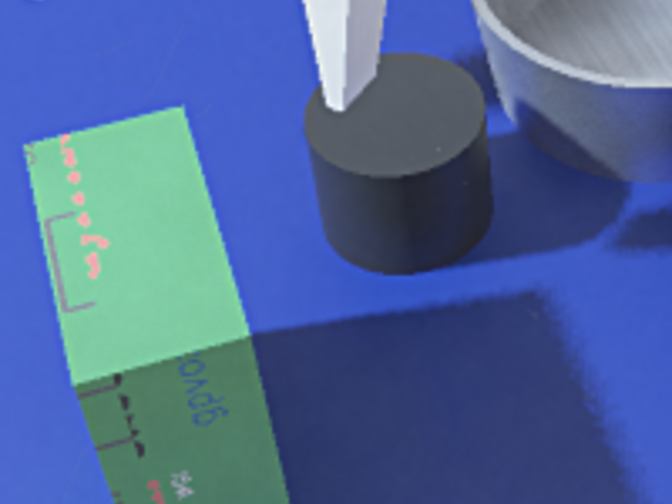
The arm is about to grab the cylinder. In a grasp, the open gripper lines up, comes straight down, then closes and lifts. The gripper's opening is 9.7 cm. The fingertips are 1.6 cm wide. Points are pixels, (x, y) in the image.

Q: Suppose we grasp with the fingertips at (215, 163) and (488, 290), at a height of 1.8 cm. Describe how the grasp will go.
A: A finger catches its edge, and pushes it aside.
